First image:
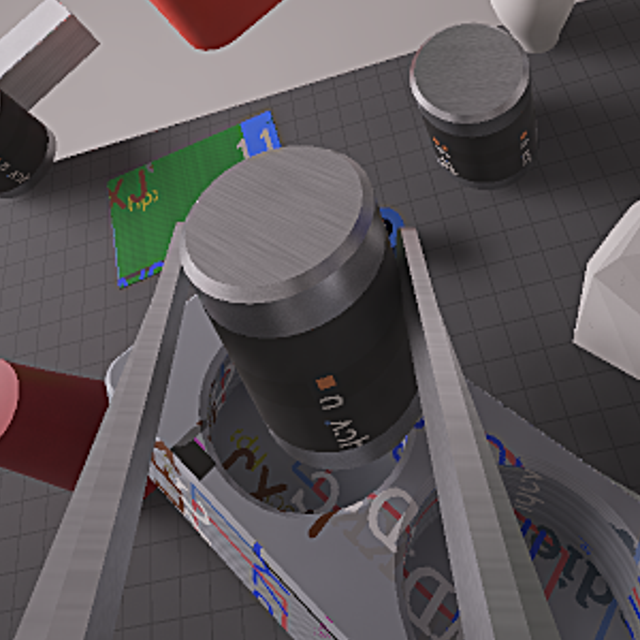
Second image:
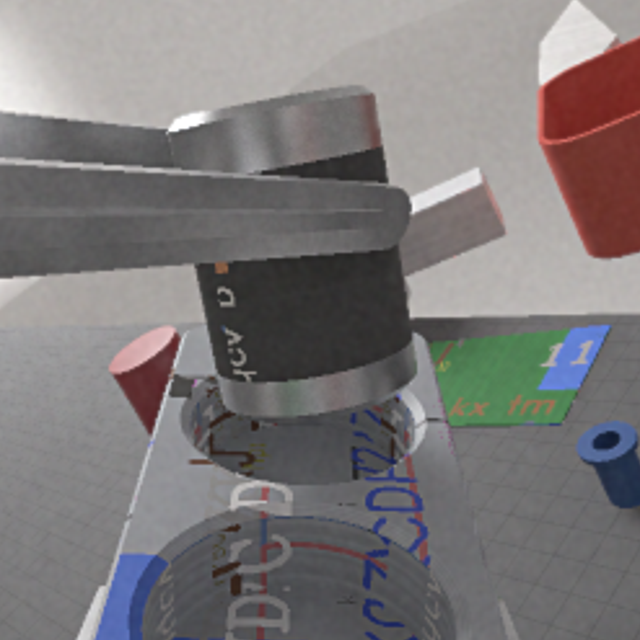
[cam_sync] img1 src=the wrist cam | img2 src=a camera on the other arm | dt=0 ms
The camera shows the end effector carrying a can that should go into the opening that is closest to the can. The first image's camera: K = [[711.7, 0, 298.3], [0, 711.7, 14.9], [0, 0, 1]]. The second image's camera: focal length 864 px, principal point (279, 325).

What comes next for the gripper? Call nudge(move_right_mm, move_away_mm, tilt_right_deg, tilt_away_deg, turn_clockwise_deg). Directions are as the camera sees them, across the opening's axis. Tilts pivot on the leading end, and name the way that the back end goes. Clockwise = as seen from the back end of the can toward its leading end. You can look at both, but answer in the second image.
nudge(-3.9, 8.3, 12, -13, 0)
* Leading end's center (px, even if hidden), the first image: (345, 384)
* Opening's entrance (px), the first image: (308, 399)
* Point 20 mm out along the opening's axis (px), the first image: (310, 348)
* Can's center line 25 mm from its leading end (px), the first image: (318, 318)
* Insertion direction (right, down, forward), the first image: [-0.02, 0.87, 0.49]
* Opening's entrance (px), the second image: (302, 412)
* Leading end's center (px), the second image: (321, 391)
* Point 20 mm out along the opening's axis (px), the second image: (304, 333)
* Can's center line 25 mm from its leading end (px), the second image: (300, 276)
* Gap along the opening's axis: 10.5 mm
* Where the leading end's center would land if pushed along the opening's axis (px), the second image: (319, 433)
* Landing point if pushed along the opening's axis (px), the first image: (343, 410)
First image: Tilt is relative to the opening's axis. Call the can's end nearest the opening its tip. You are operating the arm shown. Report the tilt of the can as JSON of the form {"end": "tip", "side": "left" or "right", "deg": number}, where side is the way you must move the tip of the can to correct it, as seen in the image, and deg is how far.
{"end": "tip", "side": "left", "deg": 17}
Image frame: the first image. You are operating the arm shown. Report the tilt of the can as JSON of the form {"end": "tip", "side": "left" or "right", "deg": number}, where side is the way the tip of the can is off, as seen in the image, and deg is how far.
{"end": "tip", "side": "right", "deg": 17}
